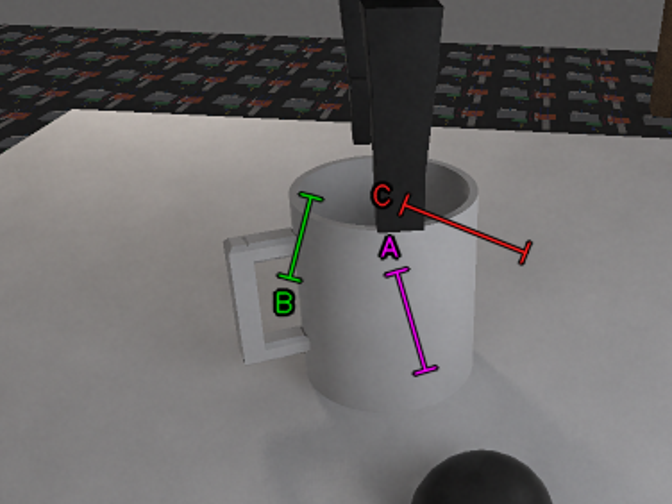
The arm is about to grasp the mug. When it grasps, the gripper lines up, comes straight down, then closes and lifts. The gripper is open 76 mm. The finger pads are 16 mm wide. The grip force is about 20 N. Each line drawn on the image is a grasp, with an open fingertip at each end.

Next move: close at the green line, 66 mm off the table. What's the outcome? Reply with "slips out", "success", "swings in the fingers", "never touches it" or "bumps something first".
success
